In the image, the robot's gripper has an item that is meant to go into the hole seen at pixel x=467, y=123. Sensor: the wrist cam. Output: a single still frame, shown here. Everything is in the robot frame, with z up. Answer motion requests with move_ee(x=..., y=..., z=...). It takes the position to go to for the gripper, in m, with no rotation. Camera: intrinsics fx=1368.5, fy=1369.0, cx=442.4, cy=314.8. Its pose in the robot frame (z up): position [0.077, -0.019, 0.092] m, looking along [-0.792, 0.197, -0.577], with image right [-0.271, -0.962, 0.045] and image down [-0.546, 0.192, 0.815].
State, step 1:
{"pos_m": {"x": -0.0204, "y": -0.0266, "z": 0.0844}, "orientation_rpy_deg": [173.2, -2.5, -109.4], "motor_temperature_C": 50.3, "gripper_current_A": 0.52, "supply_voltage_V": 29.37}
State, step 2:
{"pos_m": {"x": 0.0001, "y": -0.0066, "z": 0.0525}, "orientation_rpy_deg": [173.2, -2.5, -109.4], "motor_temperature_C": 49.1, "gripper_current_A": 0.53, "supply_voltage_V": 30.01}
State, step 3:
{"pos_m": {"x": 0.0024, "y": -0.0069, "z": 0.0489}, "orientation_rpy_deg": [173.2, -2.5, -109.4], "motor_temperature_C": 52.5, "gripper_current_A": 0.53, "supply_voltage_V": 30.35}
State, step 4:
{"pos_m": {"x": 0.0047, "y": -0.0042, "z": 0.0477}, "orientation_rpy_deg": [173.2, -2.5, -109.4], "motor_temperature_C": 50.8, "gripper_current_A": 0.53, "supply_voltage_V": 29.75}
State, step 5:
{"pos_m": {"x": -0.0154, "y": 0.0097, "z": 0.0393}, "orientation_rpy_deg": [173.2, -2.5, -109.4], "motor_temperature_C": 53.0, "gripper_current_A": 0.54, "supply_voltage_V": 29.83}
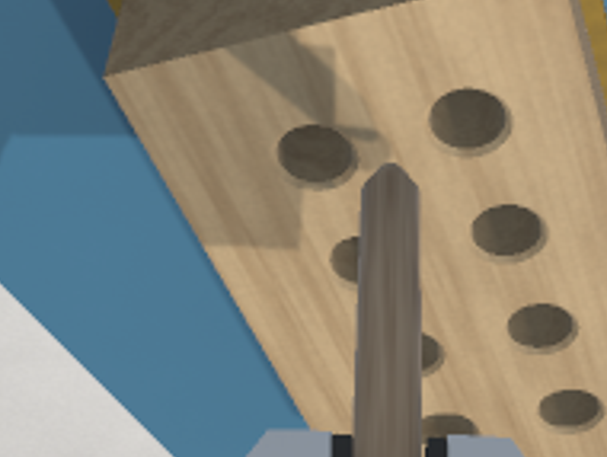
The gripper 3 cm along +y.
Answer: move_ee(x=-0.0154, y=0.0397, z=0.0393)
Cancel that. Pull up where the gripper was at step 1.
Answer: {"x": -0.0204, "y": -0.0266, "z": 0.0844}
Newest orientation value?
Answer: [173.2, -2.5, -109.4]
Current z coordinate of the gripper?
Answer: 0.0393 m
